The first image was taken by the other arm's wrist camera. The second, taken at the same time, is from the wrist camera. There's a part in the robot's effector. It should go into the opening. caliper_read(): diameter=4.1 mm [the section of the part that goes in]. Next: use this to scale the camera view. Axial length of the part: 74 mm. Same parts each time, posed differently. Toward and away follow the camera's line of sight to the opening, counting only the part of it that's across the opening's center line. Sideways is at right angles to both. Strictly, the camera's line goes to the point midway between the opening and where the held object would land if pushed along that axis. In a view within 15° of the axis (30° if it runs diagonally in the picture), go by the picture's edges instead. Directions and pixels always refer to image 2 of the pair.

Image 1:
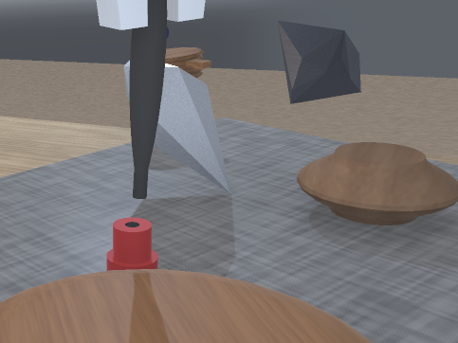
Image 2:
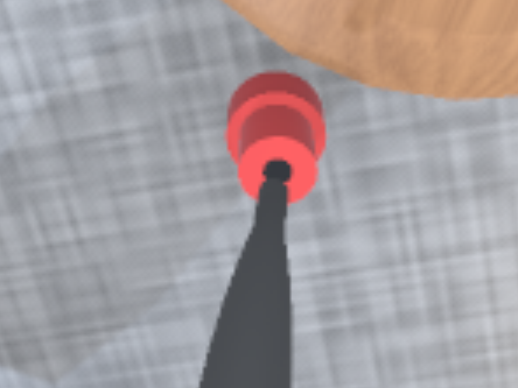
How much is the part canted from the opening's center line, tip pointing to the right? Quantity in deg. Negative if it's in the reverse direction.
6
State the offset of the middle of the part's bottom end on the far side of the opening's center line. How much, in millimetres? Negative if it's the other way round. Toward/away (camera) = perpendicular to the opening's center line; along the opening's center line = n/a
-3
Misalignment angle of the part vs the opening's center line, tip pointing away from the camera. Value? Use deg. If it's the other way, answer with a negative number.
-4
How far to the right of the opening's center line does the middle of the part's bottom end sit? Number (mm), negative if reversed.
-1
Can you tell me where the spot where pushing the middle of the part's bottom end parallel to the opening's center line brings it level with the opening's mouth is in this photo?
(272, 155)

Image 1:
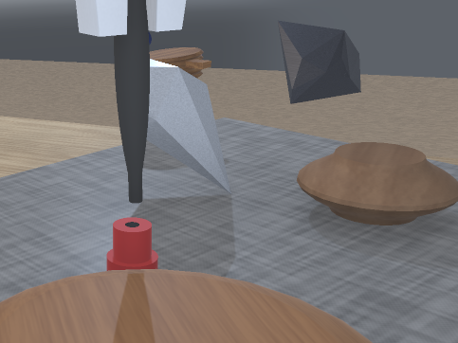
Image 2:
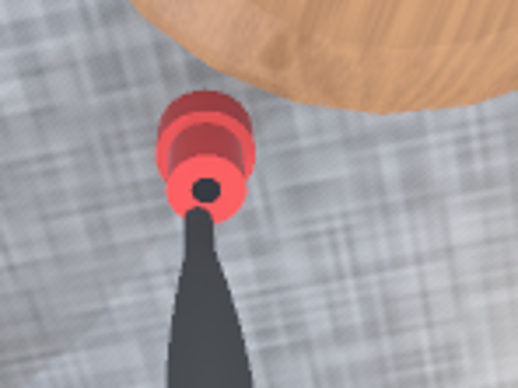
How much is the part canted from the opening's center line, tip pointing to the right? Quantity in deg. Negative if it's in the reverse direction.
-2
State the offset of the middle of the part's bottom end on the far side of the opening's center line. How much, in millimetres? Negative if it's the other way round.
0
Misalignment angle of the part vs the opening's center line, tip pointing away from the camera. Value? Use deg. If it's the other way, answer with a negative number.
0
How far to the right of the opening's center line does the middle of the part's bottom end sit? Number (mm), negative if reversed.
-1
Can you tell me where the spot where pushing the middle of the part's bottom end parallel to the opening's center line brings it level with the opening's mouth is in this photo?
(197, 191)

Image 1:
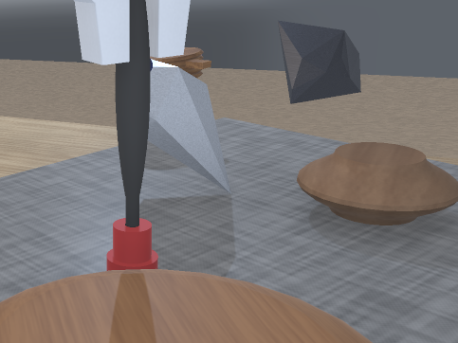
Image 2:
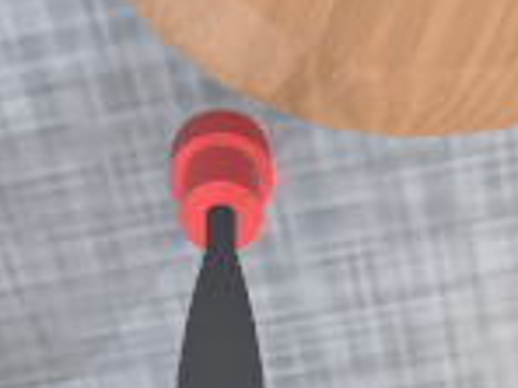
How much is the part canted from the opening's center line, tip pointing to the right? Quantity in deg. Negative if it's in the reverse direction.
0
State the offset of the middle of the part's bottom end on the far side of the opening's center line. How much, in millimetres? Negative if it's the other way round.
0
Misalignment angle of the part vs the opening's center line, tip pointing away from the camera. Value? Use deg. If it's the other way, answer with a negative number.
0
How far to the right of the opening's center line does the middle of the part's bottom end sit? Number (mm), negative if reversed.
0
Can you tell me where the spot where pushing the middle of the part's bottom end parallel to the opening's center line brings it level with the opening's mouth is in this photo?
(220, 217)

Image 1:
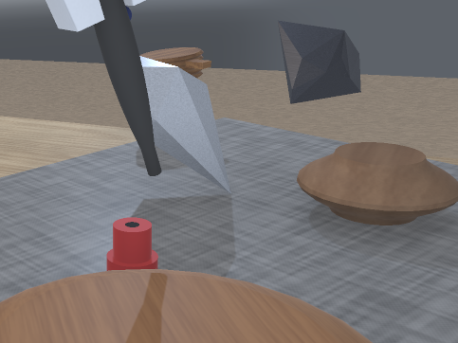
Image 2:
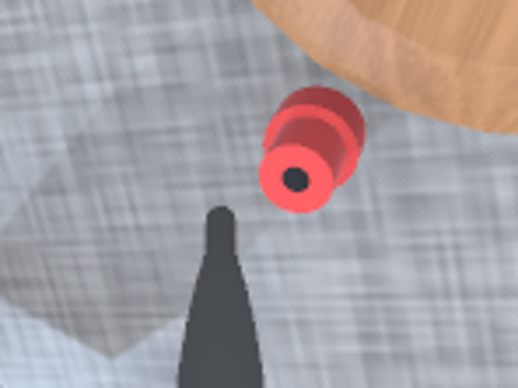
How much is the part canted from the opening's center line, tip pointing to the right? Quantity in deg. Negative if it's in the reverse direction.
-16
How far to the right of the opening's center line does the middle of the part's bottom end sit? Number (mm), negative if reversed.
-7
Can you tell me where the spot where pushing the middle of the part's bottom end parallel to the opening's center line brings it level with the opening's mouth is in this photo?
(250, 166)

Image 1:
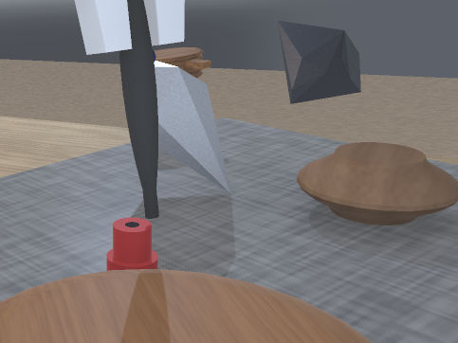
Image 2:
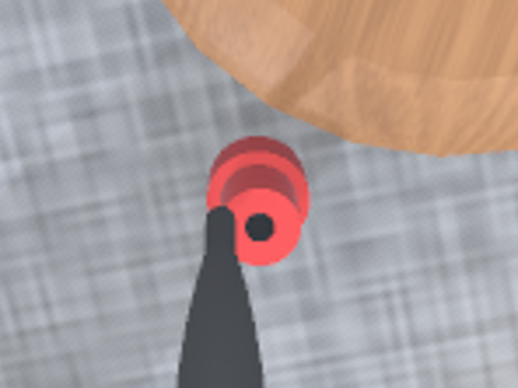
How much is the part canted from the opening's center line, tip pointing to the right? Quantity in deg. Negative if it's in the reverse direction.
-1
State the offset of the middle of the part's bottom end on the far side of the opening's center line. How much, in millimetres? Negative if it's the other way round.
-2
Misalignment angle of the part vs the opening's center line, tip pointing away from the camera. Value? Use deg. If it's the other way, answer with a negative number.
-10
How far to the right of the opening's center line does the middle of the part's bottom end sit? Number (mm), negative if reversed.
-6
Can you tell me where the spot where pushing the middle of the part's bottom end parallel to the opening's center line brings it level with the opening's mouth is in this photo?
(220, 212)

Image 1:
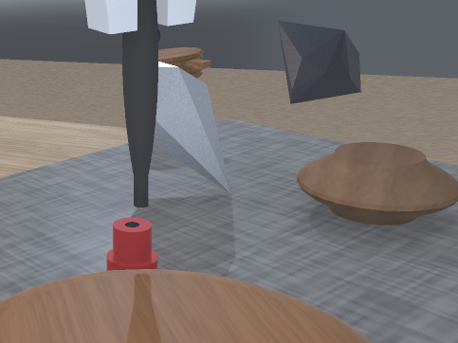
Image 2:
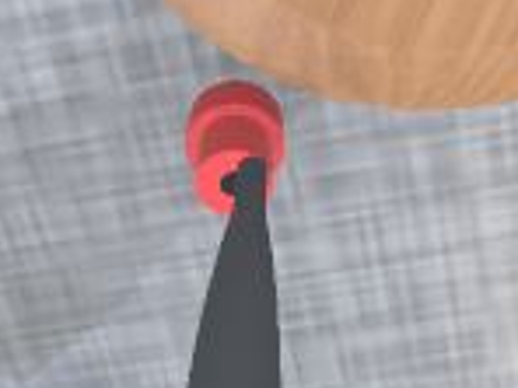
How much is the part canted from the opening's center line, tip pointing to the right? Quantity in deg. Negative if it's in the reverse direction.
3
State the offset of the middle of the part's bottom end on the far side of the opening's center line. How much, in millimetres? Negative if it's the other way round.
-9
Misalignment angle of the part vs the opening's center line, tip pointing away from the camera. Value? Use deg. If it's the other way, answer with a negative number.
-6
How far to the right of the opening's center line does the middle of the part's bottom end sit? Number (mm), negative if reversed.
3
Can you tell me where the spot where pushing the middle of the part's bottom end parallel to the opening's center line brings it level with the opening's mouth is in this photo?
(252, 131)
